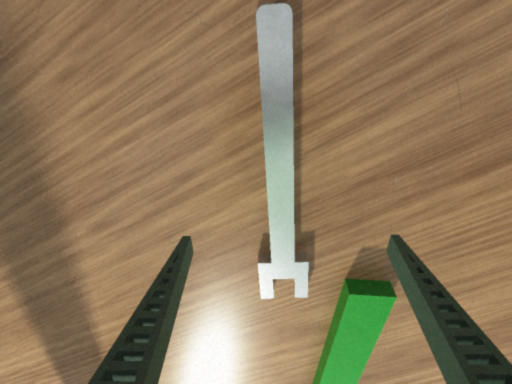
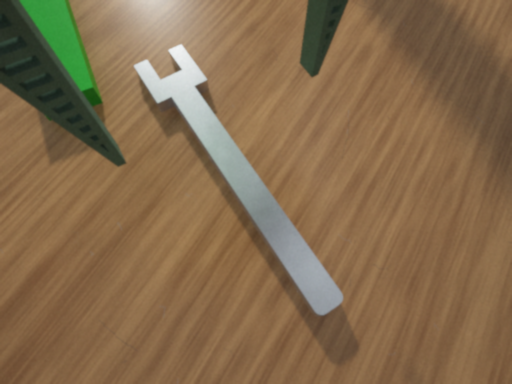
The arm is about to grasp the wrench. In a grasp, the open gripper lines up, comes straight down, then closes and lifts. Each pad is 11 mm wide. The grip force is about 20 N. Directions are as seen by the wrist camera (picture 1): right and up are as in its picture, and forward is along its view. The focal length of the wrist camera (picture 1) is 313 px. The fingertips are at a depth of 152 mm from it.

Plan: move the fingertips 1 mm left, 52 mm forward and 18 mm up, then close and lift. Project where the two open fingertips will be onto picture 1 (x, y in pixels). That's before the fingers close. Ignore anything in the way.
(207, 203) and (353, 201)

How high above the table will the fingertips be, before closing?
7 mm

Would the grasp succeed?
Yes
